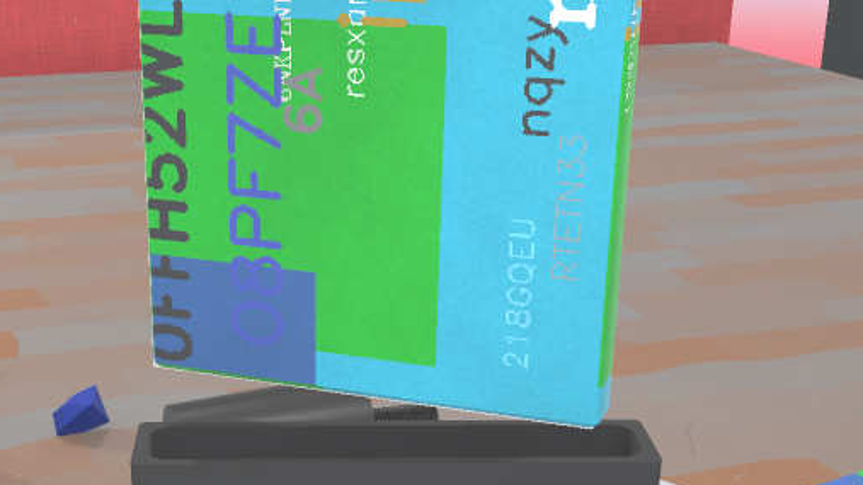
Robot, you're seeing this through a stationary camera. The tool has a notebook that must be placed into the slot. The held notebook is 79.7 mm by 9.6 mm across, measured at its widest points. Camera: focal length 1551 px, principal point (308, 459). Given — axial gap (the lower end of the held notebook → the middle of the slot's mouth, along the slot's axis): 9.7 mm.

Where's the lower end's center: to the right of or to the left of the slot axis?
Left
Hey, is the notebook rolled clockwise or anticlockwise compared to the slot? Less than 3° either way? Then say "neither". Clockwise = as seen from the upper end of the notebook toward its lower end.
Clockwise
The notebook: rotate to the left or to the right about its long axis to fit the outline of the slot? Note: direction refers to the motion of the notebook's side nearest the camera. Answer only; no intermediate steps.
Right
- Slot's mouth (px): (393, 441)
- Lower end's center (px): (372, 389)
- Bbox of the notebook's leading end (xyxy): [156, 353, 605, 429]
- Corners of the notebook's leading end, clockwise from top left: (156, 366), (175, 353), (605, 413), (595, 429)
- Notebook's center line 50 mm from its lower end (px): (377, 92)
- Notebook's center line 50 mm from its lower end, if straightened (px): (377, 92)
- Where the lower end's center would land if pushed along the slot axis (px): (371, 441)
